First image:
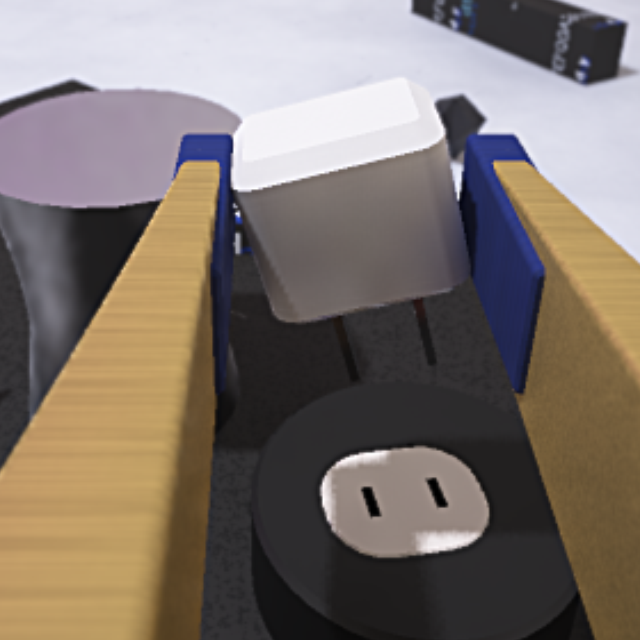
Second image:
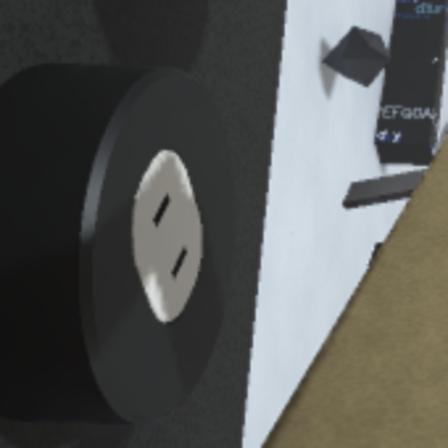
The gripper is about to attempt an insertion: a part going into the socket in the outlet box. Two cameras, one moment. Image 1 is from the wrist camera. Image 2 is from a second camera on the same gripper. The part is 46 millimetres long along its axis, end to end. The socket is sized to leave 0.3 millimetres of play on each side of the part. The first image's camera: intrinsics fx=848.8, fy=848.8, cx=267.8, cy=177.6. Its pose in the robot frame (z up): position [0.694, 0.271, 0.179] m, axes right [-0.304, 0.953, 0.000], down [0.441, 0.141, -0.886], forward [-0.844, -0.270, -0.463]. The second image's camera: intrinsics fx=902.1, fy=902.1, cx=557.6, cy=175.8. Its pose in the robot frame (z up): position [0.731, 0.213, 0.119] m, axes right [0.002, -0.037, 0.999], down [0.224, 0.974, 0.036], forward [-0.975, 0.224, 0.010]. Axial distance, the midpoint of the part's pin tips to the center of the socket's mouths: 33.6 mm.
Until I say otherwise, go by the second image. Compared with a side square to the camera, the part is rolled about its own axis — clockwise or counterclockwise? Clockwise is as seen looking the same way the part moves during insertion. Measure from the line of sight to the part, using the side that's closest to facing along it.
Counterclockwise

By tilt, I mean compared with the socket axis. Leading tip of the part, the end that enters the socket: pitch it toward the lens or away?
Toward the lens

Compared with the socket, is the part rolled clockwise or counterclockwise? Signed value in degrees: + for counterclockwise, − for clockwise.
-10

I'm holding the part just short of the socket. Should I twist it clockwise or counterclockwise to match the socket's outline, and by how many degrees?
Counterclockwise, 10 degrees.

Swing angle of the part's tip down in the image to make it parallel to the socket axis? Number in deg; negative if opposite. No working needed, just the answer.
-12

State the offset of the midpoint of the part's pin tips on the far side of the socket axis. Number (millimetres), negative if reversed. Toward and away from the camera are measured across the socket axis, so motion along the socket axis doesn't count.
-4.4

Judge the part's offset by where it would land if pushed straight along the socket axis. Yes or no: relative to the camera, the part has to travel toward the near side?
No

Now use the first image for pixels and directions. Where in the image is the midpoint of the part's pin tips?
x=391, y=361

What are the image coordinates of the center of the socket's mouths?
x=404, y=497

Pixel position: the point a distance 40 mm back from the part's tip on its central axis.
x=336, y=154

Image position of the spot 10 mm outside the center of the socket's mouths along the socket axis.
x=408, y=457

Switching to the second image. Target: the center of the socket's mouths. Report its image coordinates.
x=170, y=236

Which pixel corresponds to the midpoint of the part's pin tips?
x=359, y=227

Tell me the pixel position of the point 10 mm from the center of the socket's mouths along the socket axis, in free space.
x=228, y=238

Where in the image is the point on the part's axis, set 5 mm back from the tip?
x=387, y=222

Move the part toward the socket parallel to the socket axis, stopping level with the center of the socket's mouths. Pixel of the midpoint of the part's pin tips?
x=161, y=220

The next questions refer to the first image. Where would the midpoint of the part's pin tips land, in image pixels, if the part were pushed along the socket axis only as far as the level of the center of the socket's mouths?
x=379, y=505

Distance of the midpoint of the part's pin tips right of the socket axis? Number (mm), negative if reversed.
-4.3

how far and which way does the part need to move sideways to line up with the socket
4.3 mm right
